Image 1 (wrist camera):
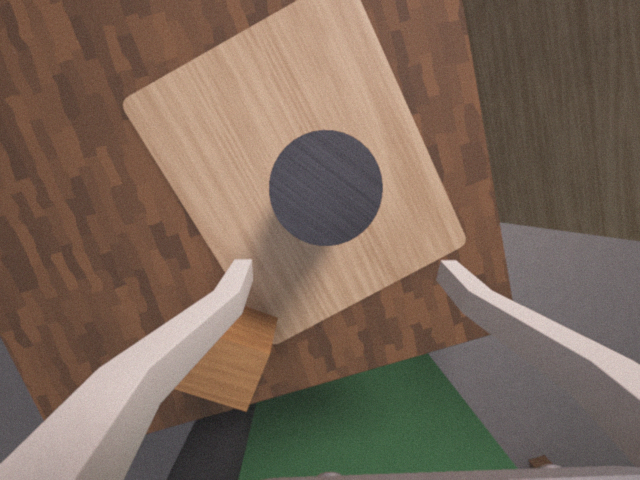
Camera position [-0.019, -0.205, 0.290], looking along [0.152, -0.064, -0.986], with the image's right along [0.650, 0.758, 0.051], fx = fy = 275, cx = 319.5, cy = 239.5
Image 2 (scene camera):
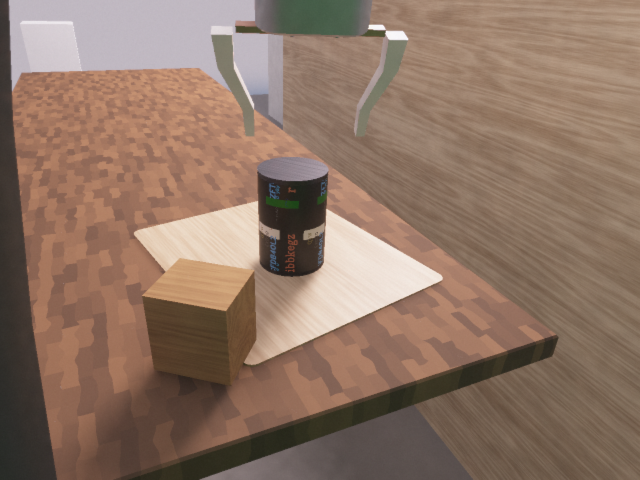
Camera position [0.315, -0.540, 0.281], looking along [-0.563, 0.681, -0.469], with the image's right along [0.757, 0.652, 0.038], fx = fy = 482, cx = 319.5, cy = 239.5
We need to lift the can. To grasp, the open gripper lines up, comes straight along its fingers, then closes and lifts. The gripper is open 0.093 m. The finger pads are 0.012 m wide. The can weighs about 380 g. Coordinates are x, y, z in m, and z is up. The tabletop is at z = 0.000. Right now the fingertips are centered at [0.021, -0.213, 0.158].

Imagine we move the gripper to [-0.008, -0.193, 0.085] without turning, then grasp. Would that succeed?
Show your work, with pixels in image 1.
Open fingertips: [264, 195] and [390, 198]
Their height above the table: 0.085 m
Way in: clear.
The fingers overlap it by 0.027 m from their tips.
Width at the pads: 0.073 m
Once gripped, the pads press on it head-on.
Weight: about 380 g
Center of mass: [321, 191]
The pads can hold that.
Answer: Yes.

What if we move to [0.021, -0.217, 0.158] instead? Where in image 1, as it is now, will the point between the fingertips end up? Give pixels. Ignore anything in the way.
[341, 274]

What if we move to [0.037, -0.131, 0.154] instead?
[491, 185]
